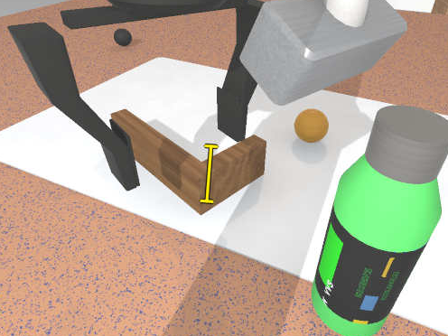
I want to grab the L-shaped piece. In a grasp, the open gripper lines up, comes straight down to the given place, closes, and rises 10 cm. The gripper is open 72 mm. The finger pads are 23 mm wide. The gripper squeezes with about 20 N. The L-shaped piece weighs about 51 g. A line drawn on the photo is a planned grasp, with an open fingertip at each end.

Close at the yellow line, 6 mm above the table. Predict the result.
A finger hits the L-shaped piece on the way in.
